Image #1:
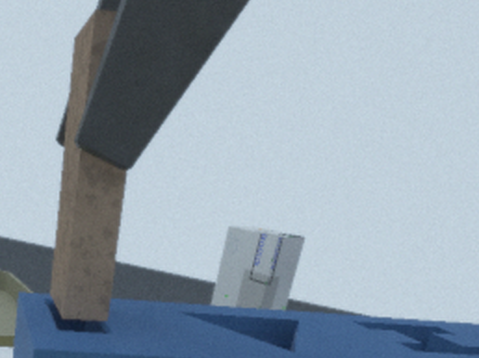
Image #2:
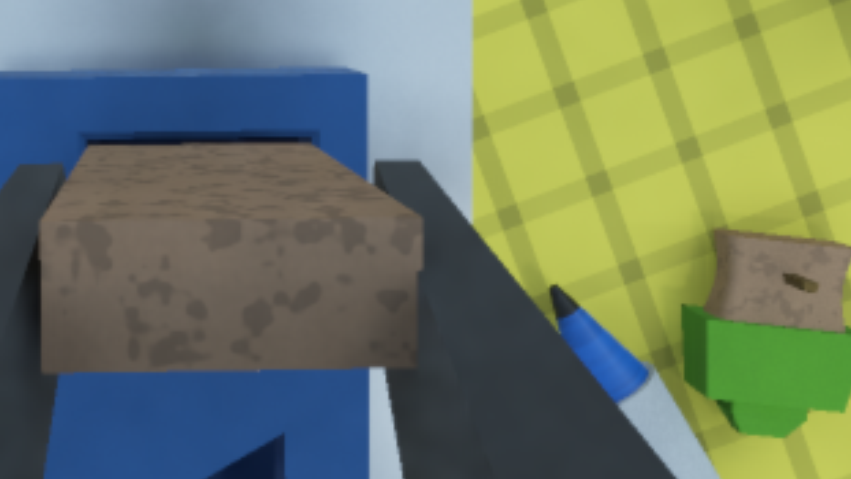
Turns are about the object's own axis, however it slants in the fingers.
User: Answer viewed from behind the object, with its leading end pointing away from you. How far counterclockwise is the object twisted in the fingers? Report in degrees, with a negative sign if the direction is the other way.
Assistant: -0.4
